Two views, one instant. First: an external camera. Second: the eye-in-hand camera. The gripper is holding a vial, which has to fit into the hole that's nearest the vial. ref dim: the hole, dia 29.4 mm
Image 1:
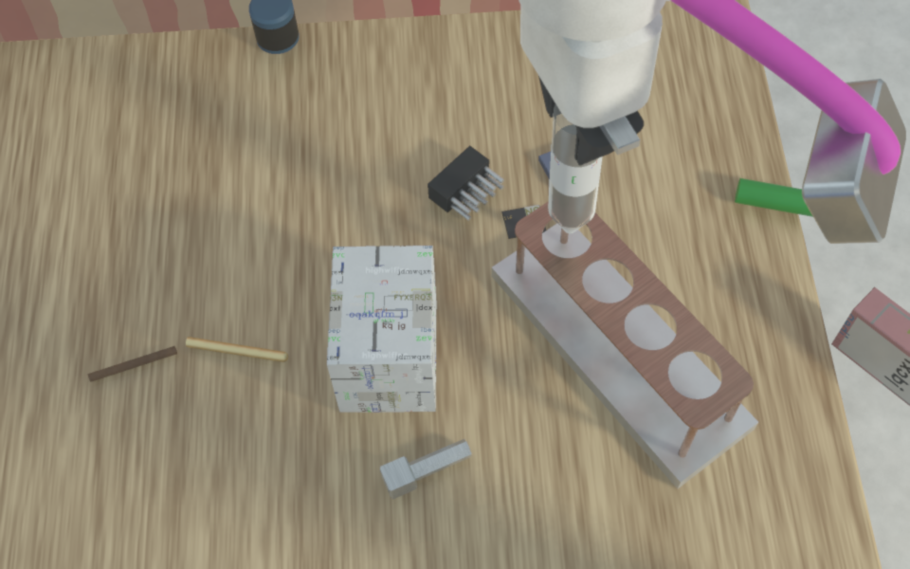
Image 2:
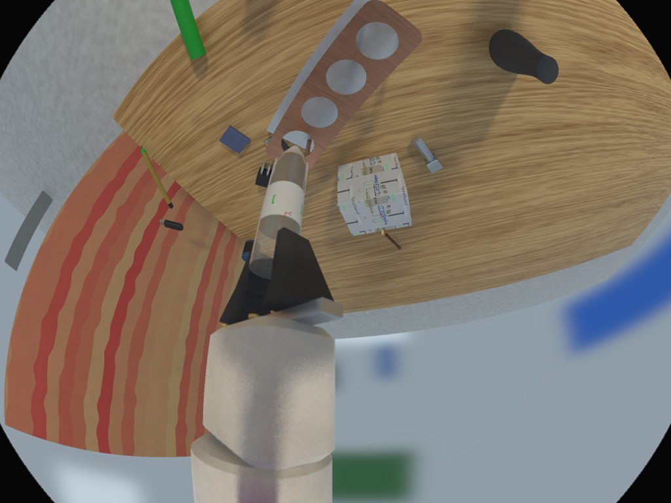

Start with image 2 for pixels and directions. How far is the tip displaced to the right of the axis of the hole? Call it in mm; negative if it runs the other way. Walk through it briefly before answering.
Tip at (295, 148), hole at (297, 145)
Gap along the axis ≈ 7.8 mm
Pushed straight in, it lands at (296, 144)
Its miss has a component of 1.2 px to the left
Scale that way ≈ 1.13 px/mm
Offset = 1.2 / 1.13 = 1.1 mm
Answer: -1.1
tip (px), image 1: (569, 228)
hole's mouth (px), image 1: (567, 236)
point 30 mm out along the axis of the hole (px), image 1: (570, 209)
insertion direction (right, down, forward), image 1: [0.02, 0.47, 0.88]
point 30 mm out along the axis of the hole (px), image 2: (292, 164)
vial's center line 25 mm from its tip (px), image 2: (291, 166)
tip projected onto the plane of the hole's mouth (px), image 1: (568, 235)

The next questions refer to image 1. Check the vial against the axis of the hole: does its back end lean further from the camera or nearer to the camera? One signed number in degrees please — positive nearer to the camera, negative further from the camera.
1
